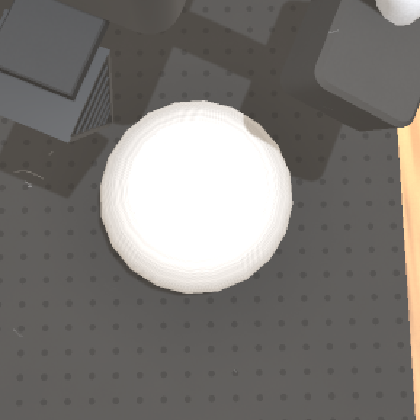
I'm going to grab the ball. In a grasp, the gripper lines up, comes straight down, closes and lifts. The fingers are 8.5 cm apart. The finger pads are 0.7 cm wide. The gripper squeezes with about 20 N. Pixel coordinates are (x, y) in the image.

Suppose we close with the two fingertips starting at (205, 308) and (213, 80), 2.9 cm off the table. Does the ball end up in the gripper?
Yes
